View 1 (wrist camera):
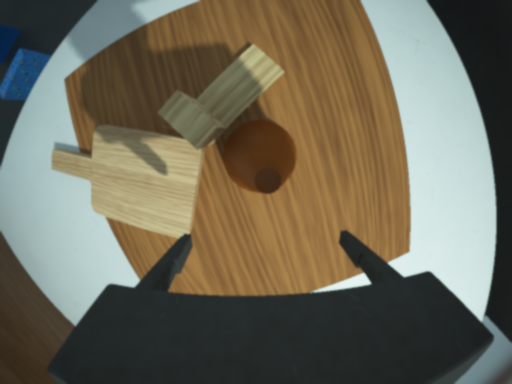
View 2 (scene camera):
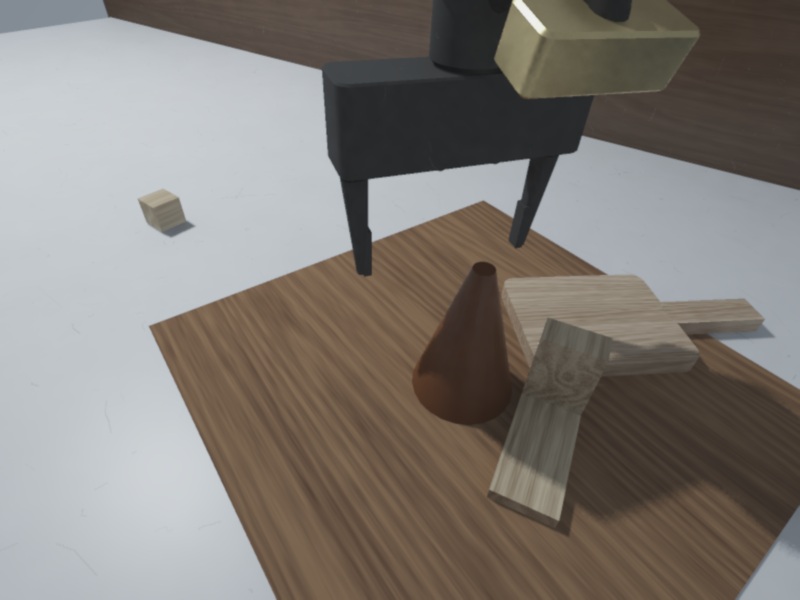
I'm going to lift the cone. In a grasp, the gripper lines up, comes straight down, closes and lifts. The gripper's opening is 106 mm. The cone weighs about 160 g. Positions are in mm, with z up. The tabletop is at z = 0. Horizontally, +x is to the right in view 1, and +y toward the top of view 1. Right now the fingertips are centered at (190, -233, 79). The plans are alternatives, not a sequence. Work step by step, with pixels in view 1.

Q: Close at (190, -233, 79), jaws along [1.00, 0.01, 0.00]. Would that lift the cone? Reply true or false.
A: Open fingertips: (192, 240) and (339, 236)
Their height above the table: 79 mm
Way in: clear.
Between the pads: nothing. They close 30 mm to the side of it.
Answer: false

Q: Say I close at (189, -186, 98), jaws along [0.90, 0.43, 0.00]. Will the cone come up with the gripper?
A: Open fingertips: (186, 218) and (354, 140)
Their height above the table: 98 mm
Way in: clear.
The fingers overlap it by 6 mm from their tips.
Width at the pads: 16 mm
Once gripped, the pads press on it about 15° from head-on.
Weight: about 160 g
Center of mass: (261, 161), 1 mm horizontally from the middle of where it's gripped
The pads can hold that.
Answer: Yes

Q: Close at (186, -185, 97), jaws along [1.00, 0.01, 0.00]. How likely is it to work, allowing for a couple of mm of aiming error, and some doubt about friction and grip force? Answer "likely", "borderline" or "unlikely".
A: Open fingertips: (169, 178) and (354, 176)
Their height above the table: 97 mm
Way in: clear.
The fingers overlap it by 6 mm from their tips.
Width at the pads: 16 mm
Once gripped, the pads press on it about 15° from head-on.
Weight: about 160 g
Center of mass: (261, 161), 1 mm horizontally from the middle of where it's gripped
The pads can hold that.
Answer: likely

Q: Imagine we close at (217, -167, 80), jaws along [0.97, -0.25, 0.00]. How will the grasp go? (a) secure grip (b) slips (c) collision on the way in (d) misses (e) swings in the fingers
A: Open fingertips: (227, 120) and (379, 165)
Their height above the table: 80 mm
Way in: clear.
Between the pads: nothing. They close 8 mm to the side of it.
Answer: d
